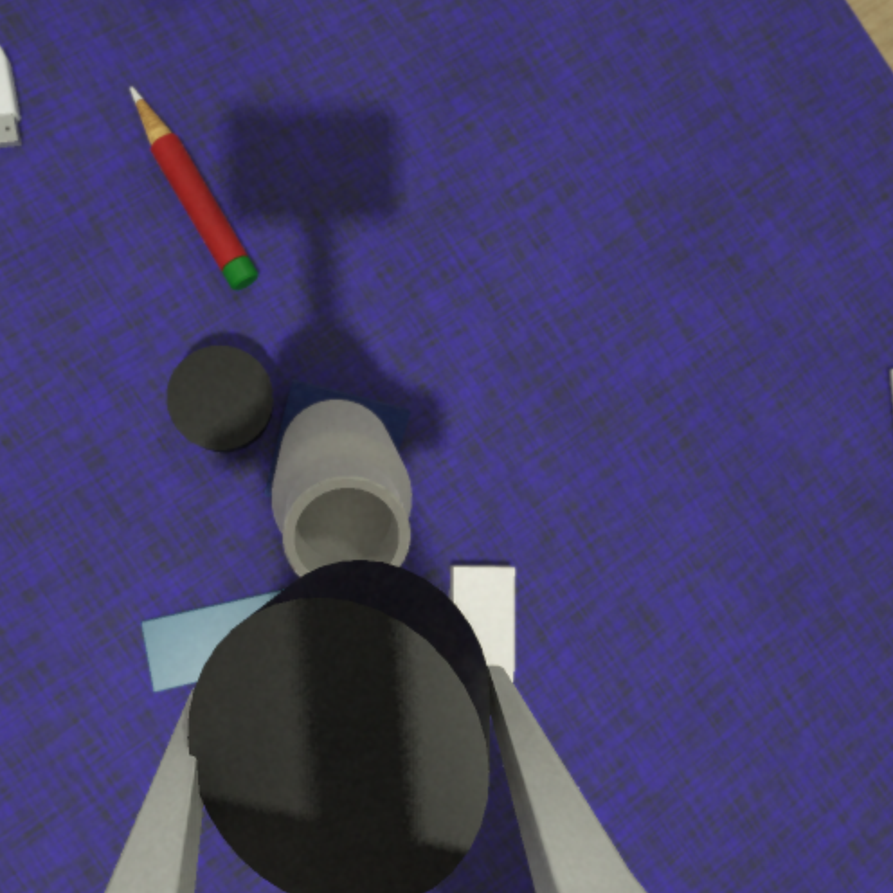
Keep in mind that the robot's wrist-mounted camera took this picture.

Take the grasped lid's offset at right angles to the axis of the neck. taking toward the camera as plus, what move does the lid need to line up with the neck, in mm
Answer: -3.4 mm
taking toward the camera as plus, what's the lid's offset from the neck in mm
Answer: +3.4 mm
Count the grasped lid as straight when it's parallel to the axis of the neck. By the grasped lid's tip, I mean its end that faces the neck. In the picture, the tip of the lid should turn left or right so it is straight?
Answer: left
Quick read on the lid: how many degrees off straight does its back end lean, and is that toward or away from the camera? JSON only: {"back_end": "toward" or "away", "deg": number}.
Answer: {"back_end": "toward", "deg": 15}
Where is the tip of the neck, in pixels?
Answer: (346, 537)
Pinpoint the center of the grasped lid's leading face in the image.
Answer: (366, 680)
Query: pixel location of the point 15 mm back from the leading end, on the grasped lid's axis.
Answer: (346, 718)
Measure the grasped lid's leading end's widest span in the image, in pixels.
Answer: 251
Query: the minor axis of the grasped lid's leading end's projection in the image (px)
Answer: 225
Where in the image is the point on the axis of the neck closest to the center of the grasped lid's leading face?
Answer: (366, 696)
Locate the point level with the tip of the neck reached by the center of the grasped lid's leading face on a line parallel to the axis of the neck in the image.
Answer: (346, 527)
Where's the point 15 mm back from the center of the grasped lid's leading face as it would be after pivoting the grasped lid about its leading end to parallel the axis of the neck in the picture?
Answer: (373, 740)
